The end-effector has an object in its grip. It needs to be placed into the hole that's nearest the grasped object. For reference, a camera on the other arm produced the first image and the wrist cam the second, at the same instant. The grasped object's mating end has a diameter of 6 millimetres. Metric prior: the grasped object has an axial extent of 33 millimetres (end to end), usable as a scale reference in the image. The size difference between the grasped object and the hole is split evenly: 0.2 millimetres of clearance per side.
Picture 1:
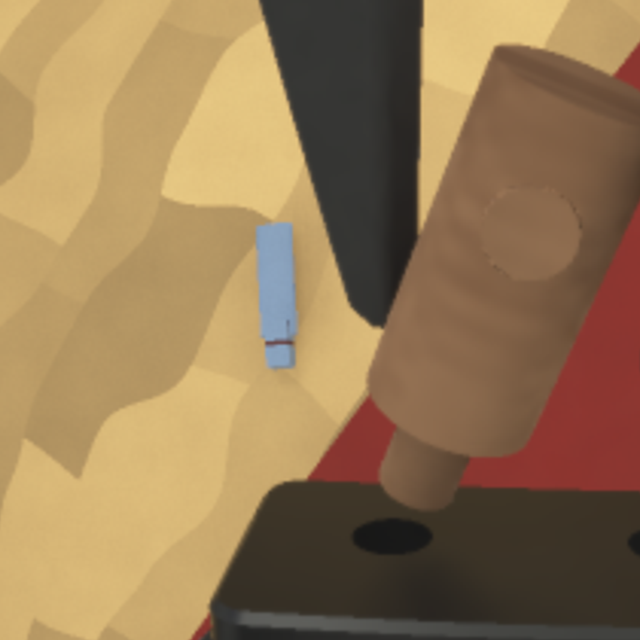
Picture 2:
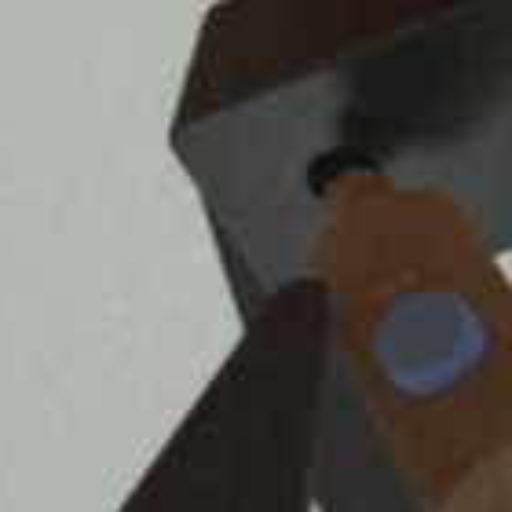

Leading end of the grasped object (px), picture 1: (415,486)
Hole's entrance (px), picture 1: (392,536)
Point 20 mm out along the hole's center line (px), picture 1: (388,285)
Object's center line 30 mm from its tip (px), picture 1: (564,131)
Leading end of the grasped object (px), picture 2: (357,198)
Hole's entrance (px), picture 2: (343,178)
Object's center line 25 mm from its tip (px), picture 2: (480,413)
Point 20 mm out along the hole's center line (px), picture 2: (324,350)
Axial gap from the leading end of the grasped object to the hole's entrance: 4.1 mm
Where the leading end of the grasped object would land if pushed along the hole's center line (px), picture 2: (360,167)
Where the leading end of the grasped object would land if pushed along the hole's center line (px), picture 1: (415,534)

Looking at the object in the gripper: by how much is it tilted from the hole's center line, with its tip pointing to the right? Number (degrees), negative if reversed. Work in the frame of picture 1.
-18.9

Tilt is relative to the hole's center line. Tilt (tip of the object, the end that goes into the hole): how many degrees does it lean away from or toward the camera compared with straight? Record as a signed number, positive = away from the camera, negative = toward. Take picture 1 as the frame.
11.4°

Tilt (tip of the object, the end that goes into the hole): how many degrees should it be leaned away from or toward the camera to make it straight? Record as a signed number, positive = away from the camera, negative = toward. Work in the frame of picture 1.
-11.4°

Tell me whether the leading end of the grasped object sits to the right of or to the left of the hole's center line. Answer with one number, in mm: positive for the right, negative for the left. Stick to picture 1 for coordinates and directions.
1.8

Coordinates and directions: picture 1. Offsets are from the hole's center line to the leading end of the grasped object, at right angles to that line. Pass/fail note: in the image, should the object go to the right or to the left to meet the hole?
To the left

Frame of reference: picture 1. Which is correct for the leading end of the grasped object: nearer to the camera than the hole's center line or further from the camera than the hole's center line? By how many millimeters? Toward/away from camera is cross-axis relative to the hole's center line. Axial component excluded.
Further, 0.3 mm

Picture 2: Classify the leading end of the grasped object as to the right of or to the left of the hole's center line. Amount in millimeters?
Right, 1.3 mm
